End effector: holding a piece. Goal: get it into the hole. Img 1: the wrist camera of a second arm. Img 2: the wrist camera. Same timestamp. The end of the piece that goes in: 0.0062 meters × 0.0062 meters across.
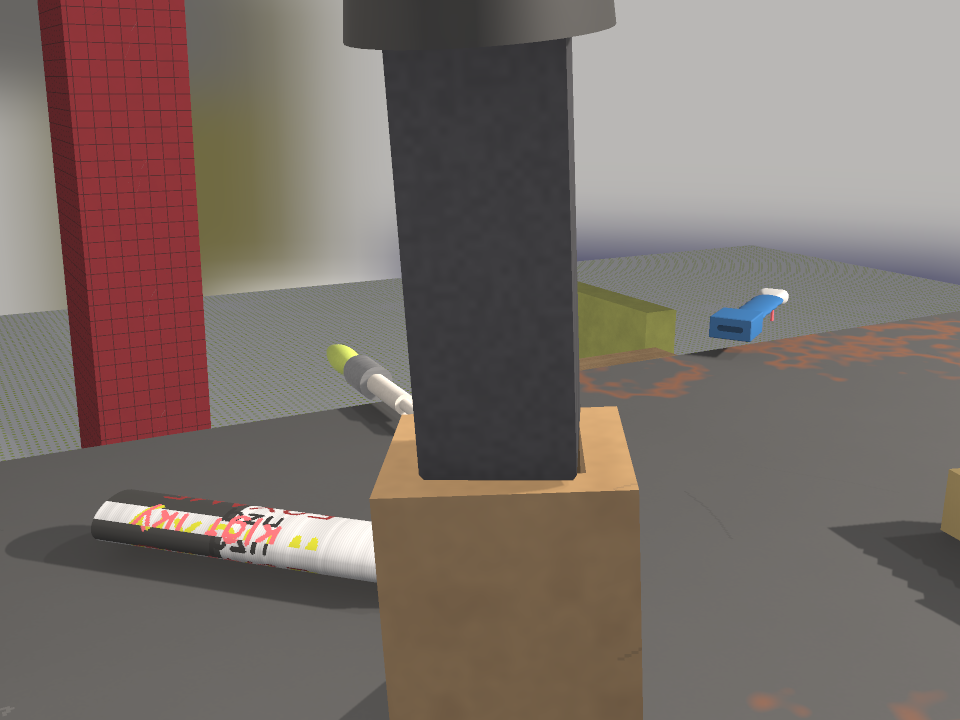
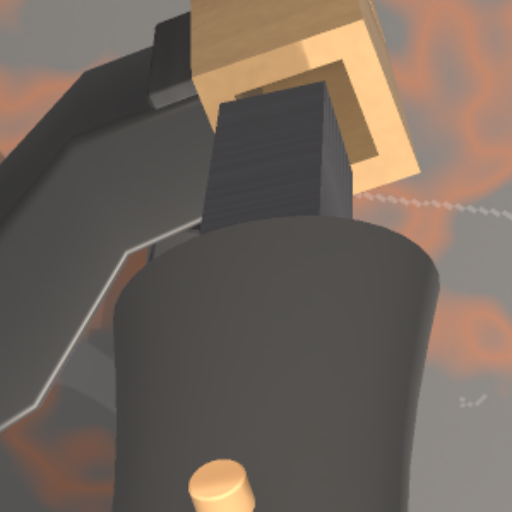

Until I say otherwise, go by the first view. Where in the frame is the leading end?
(504, 447)

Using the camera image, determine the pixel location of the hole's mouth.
(506, 447)

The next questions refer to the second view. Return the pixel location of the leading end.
(286, 136)

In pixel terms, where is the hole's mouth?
(307, 125)

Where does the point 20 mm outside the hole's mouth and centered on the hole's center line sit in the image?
(335, 318)

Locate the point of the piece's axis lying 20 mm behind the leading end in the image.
(270, 345)

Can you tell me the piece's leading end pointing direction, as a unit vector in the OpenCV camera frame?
[0.13, -0.36, 0.92]

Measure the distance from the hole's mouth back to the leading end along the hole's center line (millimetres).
0.5 mm

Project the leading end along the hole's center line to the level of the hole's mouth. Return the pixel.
(286, 132)

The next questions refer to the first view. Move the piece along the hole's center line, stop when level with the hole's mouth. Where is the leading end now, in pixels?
(505, 458)

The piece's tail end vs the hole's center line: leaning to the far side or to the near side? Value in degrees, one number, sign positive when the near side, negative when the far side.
+6

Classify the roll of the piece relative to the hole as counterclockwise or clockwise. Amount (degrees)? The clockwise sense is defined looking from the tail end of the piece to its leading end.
Clockwise, 4 degrees

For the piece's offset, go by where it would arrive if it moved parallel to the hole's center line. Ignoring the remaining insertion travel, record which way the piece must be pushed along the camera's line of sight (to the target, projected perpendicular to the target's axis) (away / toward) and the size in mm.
Away, 1.3 mm

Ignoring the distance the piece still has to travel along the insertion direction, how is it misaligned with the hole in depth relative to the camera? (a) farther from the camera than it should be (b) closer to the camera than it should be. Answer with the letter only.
b

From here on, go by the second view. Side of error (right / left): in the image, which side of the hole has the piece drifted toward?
Left

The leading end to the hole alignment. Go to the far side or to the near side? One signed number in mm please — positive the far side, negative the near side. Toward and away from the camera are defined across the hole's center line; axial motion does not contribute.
-0.3
